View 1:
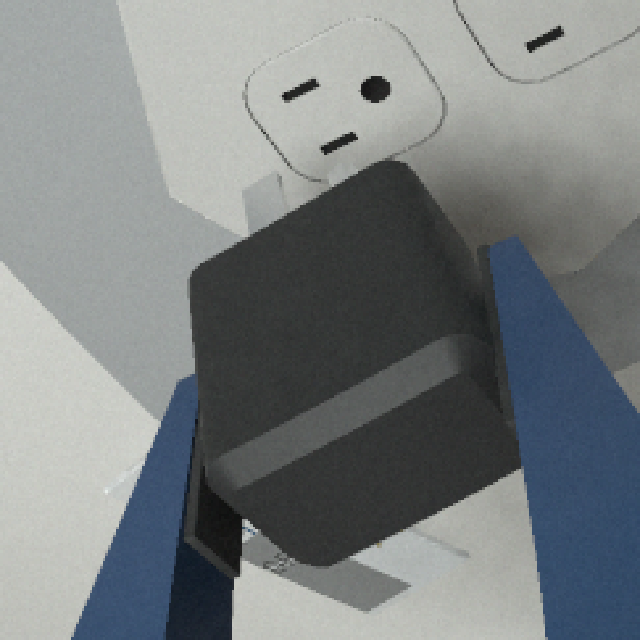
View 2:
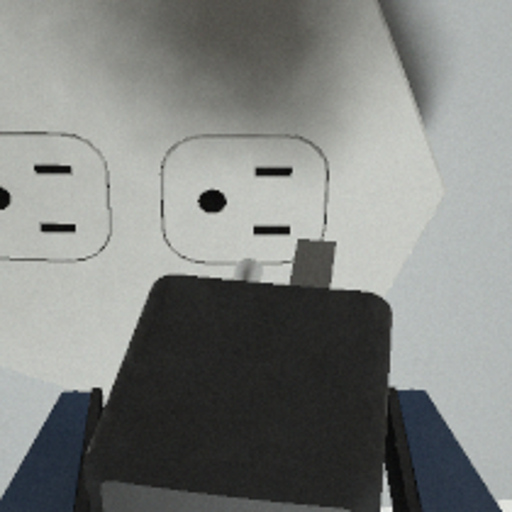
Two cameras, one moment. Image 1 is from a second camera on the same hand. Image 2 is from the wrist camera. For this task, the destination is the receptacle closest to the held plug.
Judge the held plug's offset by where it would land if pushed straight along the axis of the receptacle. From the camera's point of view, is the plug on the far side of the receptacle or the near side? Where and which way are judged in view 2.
The far side
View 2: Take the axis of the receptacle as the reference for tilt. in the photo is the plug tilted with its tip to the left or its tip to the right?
right
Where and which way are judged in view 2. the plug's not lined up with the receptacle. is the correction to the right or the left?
to the left
